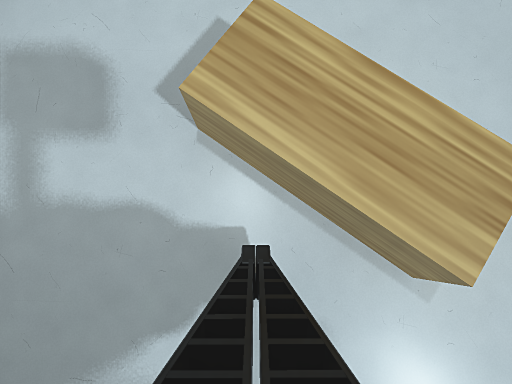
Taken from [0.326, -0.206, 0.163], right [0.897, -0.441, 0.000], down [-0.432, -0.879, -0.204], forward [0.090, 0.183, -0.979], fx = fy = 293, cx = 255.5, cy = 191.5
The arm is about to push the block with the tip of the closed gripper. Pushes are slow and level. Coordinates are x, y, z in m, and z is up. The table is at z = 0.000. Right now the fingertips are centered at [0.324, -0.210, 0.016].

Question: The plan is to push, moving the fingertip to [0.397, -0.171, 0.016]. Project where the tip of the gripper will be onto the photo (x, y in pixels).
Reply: [347, 132]

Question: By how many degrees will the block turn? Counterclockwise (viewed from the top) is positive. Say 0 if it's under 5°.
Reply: 0
